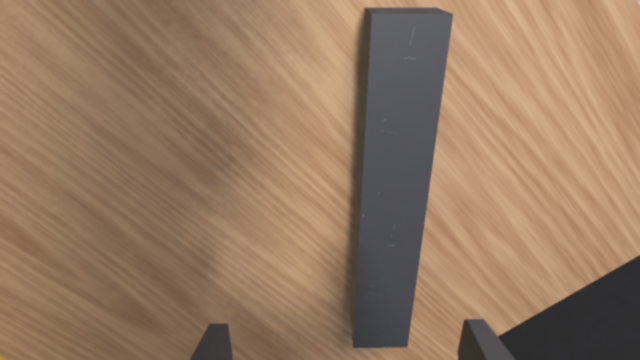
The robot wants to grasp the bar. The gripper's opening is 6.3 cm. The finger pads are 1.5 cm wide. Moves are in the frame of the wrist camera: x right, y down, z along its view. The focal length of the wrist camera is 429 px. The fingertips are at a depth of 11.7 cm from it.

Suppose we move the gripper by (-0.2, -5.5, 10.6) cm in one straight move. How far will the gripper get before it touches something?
All the way

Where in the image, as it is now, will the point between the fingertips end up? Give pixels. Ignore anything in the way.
(329, 157)

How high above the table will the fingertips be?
5.0 cm

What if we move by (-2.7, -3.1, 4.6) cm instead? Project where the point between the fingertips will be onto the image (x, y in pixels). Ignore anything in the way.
(268, 211)

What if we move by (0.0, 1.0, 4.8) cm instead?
(338, 319)

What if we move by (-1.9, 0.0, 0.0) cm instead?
(277, 338)
